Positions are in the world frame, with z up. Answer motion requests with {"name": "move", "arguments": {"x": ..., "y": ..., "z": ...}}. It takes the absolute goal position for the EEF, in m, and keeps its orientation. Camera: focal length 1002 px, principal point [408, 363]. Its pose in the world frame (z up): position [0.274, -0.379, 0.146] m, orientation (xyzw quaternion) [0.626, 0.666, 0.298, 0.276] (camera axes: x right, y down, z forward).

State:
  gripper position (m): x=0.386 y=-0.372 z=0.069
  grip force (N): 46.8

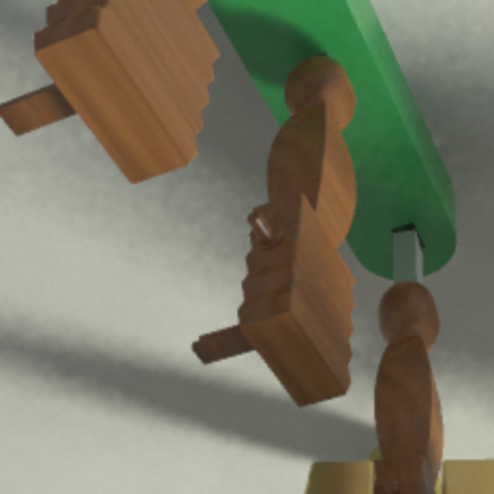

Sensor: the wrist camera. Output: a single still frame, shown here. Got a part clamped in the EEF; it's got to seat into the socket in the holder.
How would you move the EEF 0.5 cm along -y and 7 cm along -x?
{"name": "move", "arguments": {"x": 0.316, "y": -0.377, "z": 0.069}}
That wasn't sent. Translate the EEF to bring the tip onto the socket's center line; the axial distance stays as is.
{"name": "move", "arguments": {"x": 0.387, "y": -0.372, "z": 0.069}}
